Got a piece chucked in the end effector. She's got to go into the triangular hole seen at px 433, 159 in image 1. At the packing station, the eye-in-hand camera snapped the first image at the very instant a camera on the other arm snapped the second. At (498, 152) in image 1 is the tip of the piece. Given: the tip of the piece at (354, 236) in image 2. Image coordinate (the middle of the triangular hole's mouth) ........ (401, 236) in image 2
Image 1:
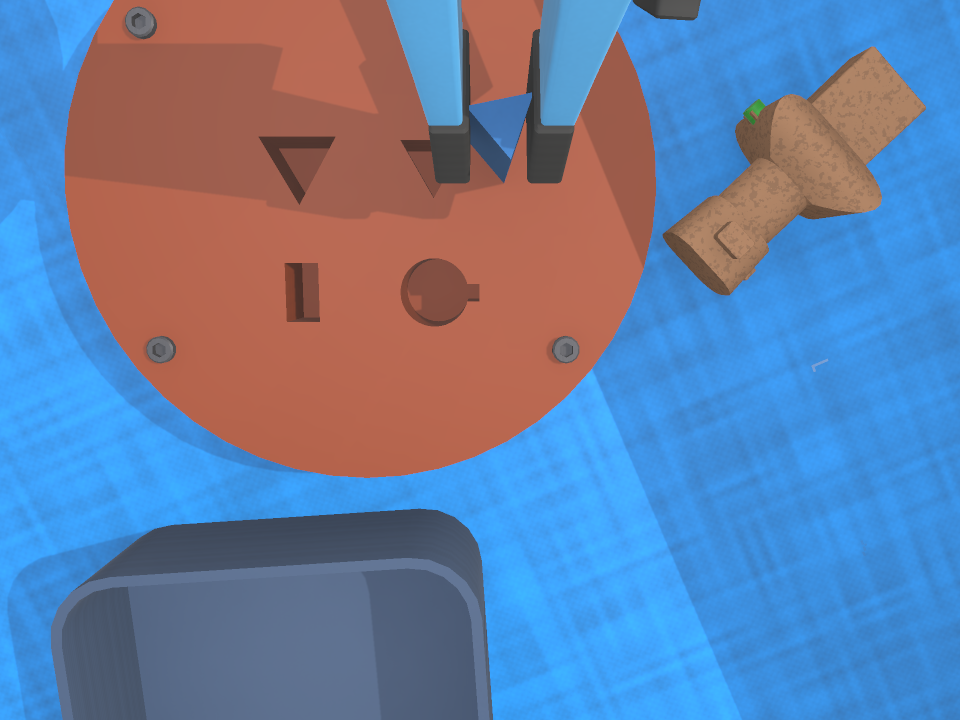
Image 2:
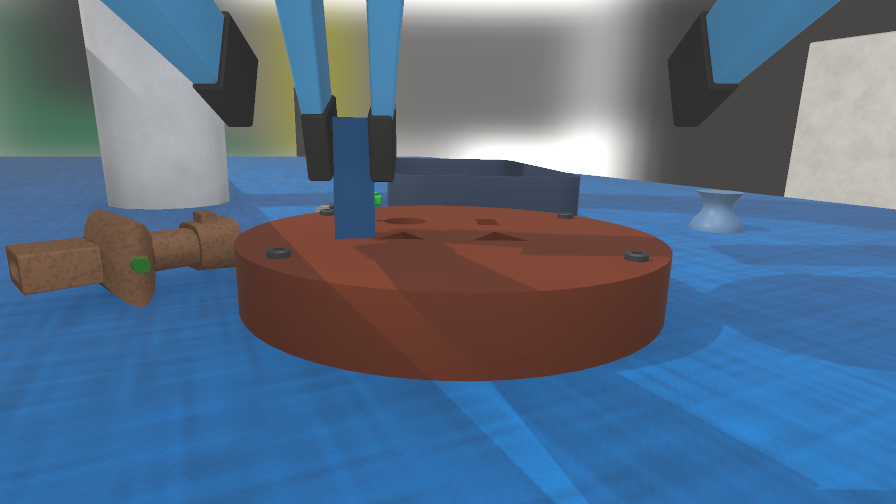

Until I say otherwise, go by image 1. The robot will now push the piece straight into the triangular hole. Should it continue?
No. Roll the piece 11.2° clockwise, as seen from its back end. Shift the piece 14 mm left and 1 mm toward the bottom of the picture. Then slide it straight in.

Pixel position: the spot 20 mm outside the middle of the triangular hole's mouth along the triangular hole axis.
(426, 143)

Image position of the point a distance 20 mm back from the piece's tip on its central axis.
(500, 135)

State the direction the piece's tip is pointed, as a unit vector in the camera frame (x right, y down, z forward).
[0.00, -0.13, 0.99]

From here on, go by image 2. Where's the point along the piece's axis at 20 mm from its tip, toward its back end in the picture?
(353, 170)

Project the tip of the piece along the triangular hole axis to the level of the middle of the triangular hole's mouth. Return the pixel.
(354, 236)

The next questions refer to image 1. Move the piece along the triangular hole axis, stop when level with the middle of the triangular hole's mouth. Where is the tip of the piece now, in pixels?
(498, 152)

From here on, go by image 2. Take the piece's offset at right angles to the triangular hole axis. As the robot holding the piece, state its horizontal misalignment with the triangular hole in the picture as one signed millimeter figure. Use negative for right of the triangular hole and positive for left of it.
+14 mm
